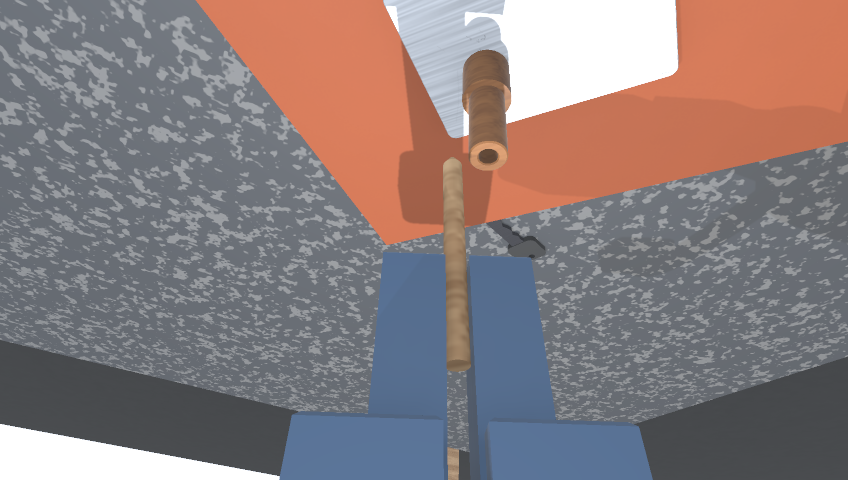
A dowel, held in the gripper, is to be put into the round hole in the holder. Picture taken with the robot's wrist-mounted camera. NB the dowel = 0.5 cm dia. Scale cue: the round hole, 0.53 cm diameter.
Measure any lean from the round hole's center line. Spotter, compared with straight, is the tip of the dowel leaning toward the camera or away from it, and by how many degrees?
Away from the camera, 2°
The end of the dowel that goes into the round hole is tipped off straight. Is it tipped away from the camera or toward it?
away
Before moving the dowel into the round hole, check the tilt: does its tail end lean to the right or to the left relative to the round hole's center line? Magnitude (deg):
3 deg right
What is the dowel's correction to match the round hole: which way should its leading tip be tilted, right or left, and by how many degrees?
Right, 3 degrees
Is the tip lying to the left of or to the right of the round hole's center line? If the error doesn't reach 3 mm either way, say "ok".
Left
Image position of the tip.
(452, 158)
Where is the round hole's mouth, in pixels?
(488, 157)
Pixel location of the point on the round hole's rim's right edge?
(498, 157)
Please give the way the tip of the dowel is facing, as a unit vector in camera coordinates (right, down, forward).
[0.02, -0.76, 0.65]
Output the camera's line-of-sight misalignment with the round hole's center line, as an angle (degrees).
42
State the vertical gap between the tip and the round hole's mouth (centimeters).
0.12
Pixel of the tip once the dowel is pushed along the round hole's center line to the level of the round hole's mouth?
(452, 155)
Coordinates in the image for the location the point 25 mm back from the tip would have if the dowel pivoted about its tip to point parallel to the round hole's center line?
(449, 231)
